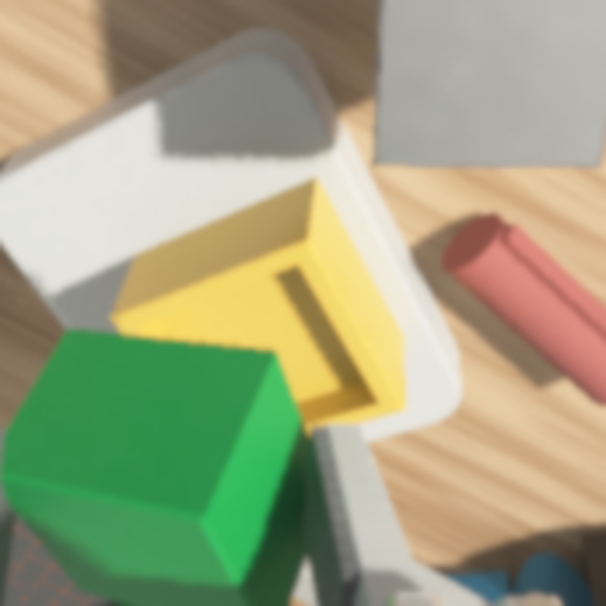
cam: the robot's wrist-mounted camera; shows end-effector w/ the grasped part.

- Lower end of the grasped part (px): (202, 408)
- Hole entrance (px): (257, 365)
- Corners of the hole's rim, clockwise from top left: (135, 326), (298, 264), (379, 403), (222, 449)
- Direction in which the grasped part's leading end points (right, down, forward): [0.40, -0.75, 0.53]
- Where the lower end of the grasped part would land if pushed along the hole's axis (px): (232, 285)
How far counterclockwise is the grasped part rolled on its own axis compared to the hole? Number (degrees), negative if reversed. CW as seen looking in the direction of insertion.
-16
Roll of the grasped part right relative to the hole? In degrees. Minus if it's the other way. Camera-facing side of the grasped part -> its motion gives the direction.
+16
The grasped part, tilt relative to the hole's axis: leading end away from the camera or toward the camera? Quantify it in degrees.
Toward, 17°
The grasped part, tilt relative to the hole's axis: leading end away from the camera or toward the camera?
Toward
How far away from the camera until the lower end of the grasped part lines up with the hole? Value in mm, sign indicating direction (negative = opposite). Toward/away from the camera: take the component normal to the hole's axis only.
+19.1
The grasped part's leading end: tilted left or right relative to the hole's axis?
Right
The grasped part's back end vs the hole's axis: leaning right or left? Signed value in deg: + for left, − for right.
+10
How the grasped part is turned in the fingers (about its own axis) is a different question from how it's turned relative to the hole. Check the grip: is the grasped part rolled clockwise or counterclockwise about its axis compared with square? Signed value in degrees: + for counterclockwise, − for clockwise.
+21
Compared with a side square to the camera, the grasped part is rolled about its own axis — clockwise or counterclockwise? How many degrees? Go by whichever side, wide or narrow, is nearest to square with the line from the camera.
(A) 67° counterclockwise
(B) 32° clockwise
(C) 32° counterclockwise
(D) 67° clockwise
C
